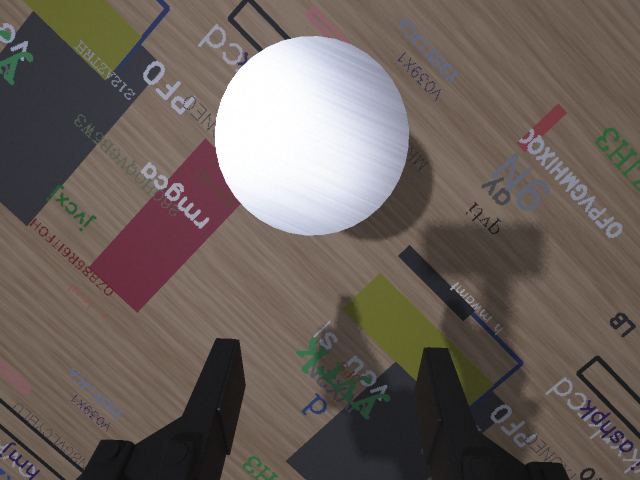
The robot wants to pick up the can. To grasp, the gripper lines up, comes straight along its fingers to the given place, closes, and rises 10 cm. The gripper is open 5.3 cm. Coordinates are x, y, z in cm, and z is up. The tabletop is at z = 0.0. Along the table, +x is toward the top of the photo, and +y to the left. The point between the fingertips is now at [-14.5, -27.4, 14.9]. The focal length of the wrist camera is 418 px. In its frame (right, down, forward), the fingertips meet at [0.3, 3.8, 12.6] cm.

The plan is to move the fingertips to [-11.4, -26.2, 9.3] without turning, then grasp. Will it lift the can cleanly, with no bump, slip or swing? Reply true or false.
false
